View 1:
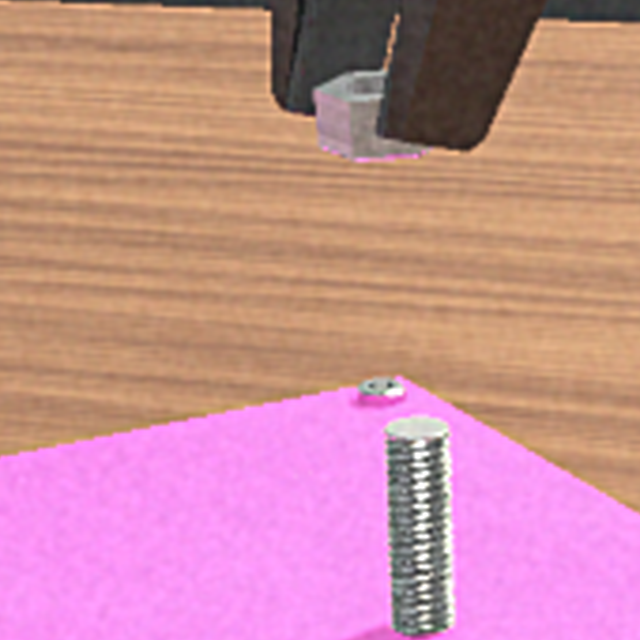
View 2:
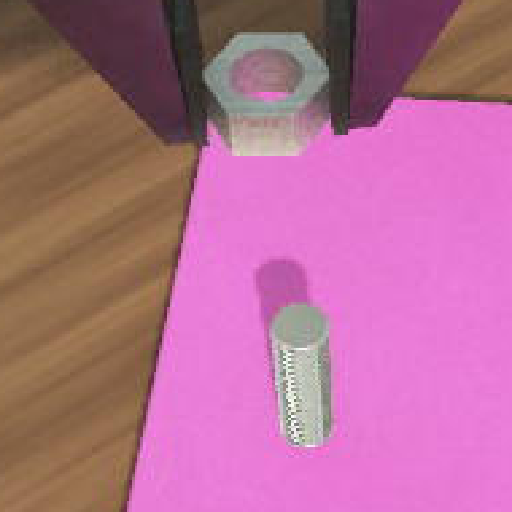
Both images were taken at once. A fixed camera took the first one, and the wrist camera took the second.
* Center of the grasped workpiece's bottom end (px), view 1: (385, 144)
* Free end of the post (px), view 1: (416, 426)
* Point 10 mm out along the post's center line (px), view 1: (413, 317)
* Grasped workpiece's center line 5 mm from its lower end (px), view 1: (381, 86)
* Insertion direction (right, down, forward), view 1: [0.05, 0.93, 0.36]
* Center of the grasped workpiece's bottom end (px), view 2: (269, 117)
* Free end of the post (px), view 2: (299, 325)
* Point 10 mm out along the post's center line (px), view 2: (295, 263)
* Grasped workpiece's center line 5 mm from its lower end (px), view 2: (266, 74)
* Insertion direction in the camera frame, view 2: [0.09, 0.51, 0.85]
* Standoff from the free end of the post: 26 mm
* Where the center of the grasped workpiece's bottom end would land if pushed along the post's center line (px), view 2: (283, 297)
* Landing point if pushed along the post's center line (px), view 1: (394, 440)
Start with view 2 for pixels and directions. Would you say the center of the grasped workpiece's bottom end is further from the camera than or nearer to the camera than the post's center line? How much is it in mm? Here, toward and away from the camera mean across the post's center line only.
Further, 4 mm
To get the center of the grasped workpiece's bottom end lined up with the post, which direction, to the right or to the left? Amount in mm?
Right, 1 mm
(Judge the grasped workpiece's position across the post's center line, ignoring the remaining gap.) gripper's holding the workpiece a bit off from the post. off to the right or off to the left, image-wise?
to the left
